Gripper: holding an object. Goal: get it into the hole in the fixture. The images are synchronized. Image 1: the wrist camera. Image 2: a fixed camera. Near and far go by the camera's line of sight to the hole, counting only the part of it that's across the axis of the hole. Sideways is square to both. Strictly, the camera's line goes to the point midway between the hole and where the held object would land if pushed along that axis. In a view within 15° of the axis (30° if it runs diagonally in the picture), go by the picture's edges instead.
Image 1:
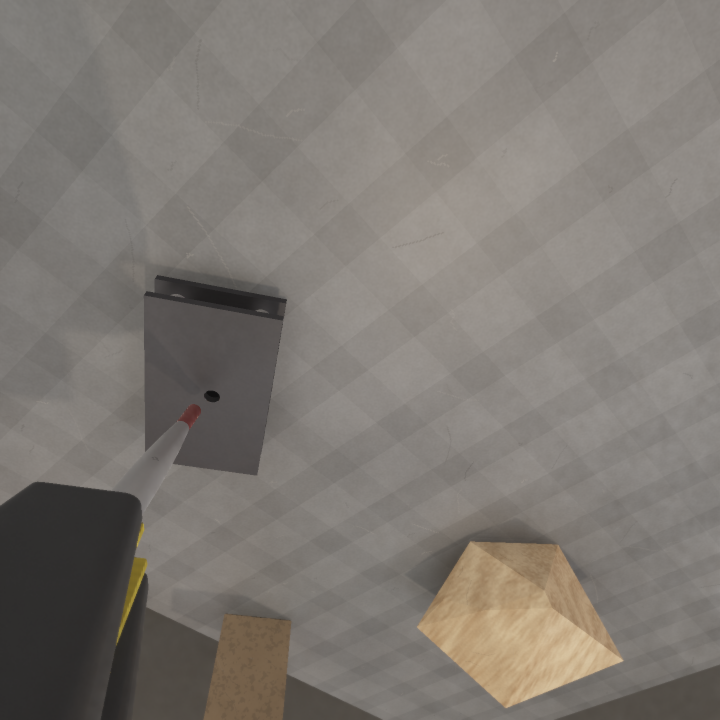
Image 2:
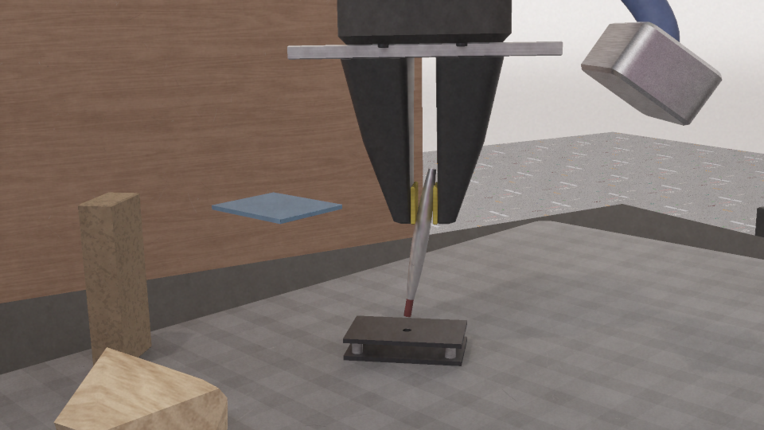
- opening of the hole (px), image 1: [212, 396]
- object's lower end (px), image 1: [194, 409]
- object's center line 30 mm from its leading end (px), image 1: [139, 485]
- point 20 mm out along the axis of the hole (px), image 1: [193, 452]
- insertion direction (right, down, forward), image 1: [-0.02, -0.58, 0.82]
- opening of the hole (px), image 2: [406, 330]
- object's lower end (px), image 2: [407, 316]
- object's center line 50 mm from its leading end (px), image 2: [425, 211]
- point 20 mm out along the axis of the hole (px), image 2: [406, 288]
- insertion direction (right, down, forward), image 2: [0.02, 0.98, 0.22]
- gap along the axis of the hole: 6 mm
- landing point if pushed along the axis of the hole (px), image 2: [407, 327]
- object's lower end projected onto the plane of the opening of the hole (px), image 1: [199, 395]

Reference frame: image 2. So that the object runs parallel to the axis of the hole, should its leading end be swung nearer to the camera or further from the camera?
further

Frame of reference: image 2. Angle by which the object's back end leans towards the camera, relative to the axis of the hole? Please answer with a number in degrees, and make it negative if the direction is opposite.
-7

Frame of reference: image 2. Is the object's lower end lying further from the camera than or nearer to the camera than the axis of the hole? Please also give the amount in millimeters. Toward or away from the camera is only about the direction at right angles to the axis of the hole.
further, 3 mm

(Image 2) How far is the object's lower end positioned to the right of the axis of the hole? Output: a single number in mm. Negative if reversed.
0

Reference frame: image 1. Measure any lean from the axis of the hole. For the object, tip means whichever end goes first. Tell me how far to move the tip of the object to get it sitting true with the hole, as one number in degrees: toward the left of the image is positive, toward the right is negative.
10°

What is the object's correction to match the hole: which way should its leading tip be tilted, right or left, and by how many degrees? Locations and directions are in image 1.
Left, 10 degrees

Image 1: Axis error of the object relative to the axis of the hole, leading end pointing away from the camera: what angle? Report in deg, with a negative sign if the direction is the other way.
8

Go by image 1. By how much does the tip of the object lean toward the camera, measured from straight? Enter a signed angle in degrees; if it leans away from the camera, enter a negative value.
-8°
